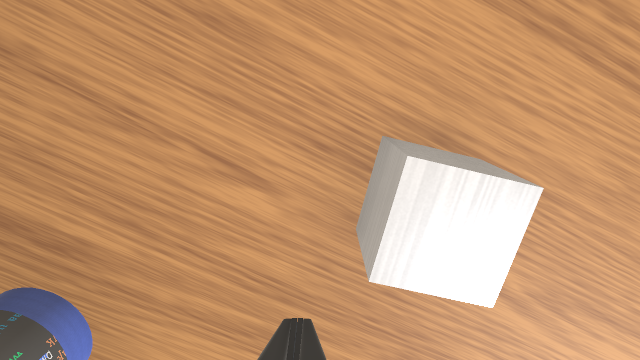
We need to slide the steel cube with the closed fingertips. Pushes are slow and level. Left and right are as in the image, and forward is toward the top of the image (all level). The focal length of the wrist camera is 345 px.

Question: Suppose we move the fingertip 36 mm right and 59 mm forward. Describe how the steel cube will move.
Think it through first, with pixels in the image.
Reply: The push goes from (297, 322) to (394, 184).
In the image, it goes mostly up.
The center of mass is at (431, 212). Projected to the push's height, it's at (421, 201).
The push's line passes left of the center of mass.
Pushing up, left of the center of mass, turns it clockwise.
Answer: It slides, and turns clockwise by about 40° (seen from above).
